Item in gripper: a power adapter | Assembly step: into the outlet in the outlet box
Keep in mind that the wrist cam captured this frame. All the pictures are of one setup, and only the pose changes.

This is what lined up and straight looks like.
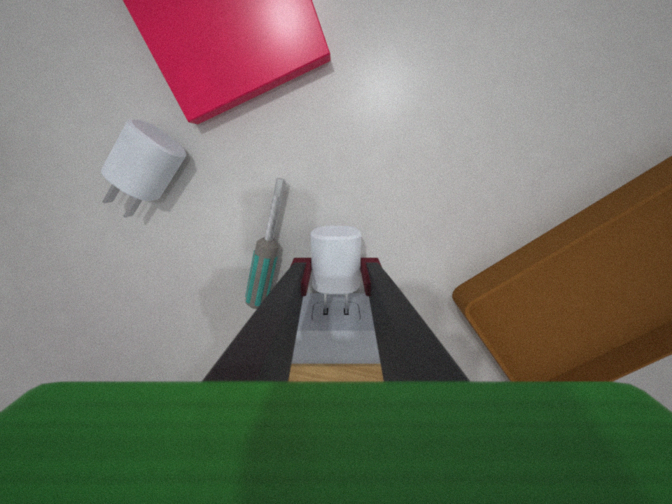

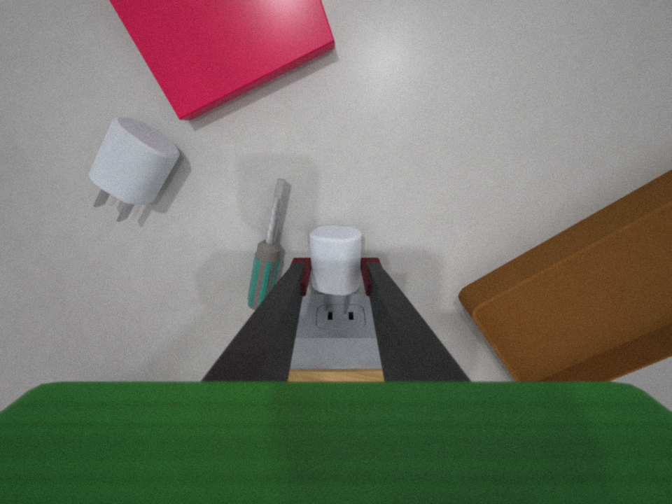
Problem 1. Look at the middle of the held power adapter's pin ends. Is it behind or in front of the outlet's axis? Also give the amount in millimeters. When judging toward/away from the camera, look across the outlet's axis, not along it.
Behind, 5 mm

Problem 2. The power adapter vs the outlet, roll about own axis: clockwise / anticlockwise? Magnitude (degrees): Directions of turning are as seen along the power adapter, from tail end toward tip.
Clockwise, 16.3°

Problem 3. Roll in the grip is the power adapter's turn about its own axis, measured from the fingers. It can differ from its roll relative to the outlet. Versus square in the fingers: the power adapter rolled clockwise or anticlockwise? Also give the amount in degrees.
Clockwise, 16.3°

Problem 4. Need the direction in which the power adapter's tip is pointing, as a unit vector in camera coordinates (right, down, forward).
[0.01, 0.92, 0.39]

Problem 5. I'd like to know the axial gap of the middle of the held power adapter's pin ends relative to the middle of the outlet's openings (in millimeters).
0 mm

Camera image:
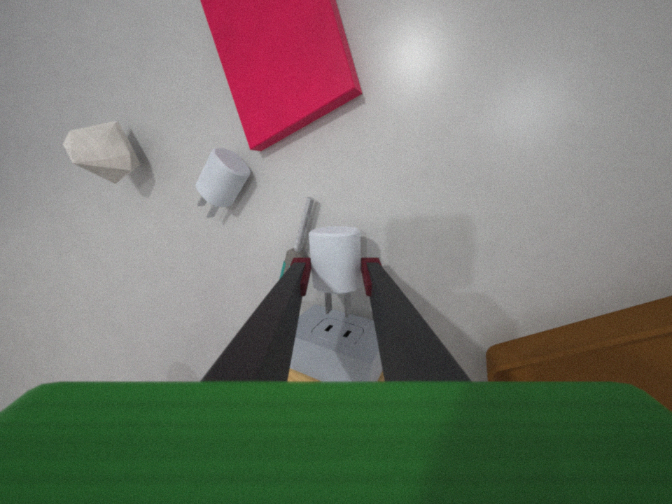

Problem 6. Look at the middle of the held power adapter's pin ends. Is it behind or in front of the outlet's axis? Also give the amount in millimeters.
0 mm

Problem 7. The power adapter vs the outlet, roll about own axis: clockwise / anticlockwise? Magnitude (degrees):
Anticlockwise, 3.0°

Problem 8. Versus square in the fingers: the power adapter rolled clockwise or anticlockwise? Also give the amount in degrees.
Clockwise, 23.6°

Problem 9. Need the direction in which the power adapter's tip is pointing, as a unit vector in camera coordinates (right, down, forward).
[0.05, 0.97, 0.26]

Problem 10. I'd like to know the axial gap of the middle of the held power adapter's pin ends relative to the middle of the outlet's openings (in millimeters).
12 mm

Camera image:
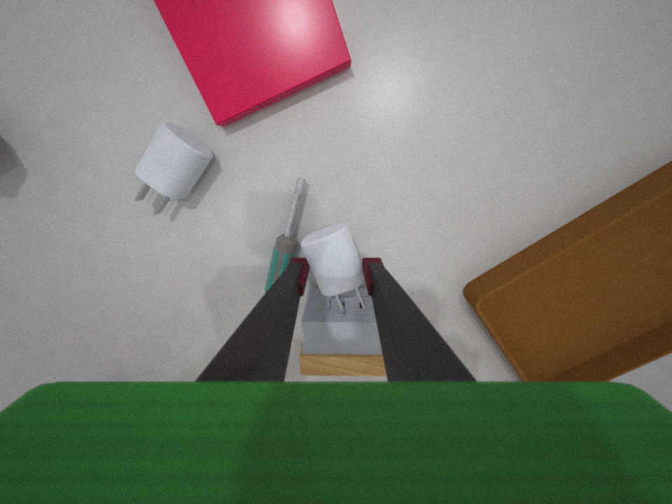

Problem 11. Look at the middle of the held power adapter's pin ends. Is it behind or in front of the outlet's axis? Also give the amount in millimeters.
In front, 9 mm

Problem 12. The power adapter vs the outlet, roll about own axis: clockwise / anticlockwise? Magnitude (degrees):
Anticlockwise, 0.8°

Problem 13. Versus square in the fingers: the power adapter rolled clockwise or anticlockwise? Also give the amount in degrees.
Clockwise, 0.3°

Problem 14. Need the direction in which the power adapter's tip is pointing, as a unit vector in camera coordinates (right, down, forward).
[0.35, 0.89, 0.30]

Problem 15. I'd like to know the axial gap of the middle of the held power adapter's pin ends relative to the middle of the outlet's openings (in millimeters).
3 mm

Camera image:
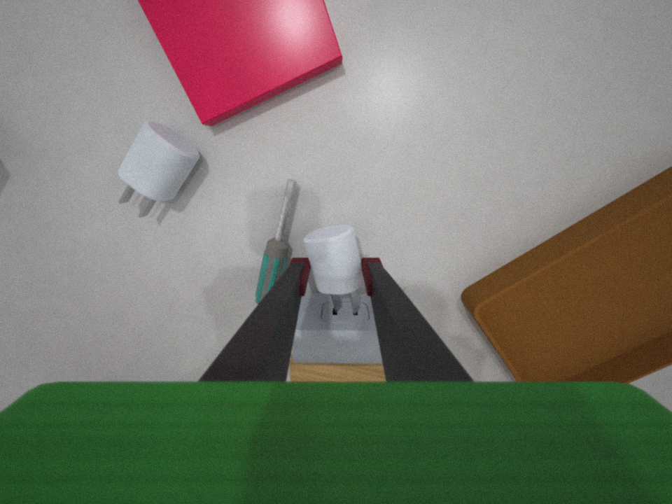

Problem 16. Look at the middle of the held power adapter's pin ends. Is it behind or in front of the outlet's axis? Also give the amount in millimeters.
In front, 1 mm

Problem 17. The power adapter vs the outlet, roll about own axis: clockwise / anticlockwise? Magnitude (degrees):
Clockwise, 26.6°

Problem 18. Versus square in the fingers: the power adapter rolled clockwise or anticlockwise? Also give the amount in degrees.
Clockwise, 27.7°

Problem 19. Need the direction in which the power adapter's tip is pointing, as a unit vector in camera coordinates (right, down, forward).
[0.23, 0.91, 0.34]

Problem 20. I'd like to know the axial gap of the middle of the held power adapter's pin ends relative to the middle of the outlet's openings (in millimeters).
2 mm

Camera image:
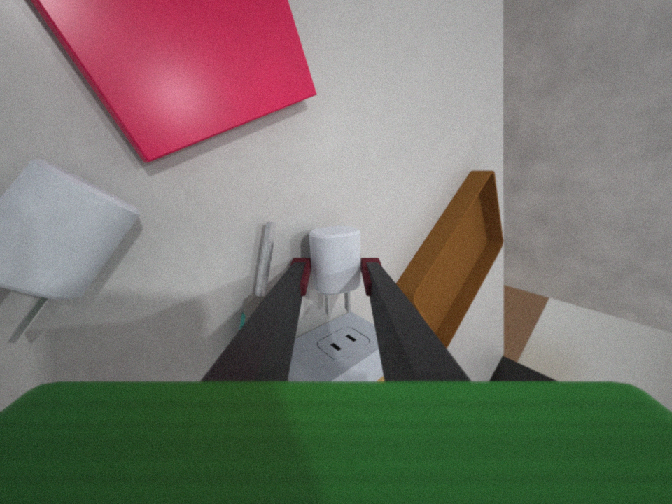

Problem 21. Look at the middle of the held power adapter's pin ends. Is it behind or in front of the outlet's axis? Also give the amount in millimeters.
Behind, 4 mm

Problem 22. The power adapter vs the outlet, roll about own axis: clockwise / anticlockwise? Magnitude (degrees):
Clockwise, 22.3°

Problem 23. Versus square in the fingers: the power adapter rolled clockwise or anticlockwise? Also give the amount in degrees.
Anticlockwise, 18.2°

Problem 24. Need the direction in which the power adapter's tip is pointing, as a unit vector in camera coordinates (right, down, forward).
[0.04, 0.96, 0.29]

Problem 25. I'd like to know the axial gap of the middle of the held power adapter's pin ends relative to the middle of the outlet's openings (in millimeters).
19 mm

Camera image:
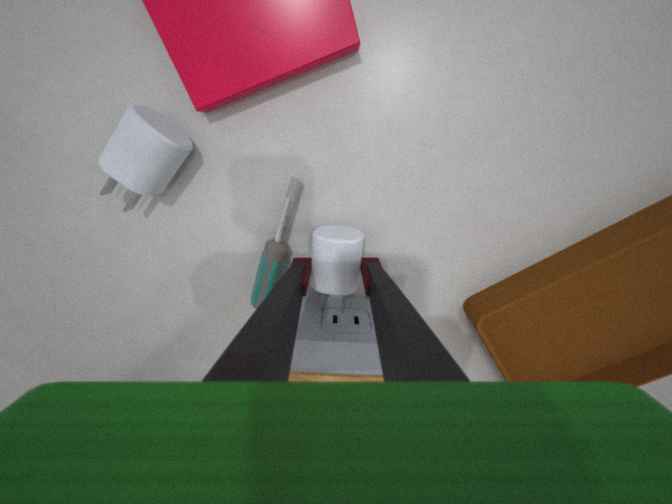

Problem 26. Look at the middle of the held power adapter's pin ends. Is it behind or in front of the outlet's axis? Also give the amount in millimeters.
Behind, 8 mm

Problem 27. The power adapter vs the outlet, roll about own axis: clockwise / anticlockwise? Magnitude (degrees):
Clockwise, 5.4°

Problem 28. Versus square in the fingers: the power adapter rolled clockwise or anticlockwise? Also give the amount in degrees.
Clockwise, 5.5°

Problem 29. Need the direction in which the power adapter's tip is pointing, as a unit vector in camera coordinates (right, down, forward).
[-0.07, 0.91, 0.42]

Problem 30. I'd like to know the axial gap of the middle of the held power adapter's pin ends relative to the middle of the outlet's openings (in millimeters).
1 mm

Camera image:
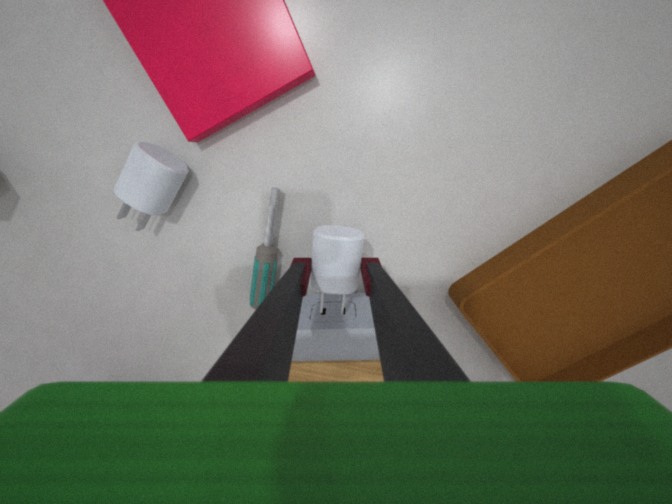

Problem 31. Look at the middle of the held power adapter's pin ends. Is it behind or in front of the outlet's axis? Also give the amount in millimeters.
In front, 8 mm

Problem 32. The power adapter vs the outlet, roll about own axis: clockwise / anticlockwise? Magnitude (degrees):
Anticlockwise, 2.0°

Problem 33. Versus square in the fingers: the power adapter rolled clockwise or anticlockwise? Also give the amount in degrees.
0.0°

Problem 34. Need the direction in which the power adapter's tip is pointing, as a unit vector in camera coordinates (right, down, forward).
[-0.09, 0.93, 0.35]

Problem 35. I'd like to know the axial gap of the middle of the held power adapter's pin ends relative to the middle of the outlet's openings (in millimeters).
5 mm
